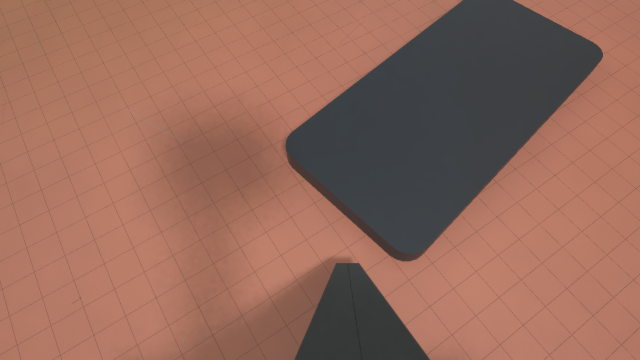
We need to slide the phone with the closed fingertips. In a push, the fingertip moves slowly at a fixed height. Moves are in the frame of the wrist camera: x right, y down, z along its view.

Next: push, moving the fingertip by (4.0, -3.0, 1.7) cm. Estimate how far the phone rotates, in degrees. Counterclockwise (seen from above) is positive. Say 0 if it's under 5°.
8
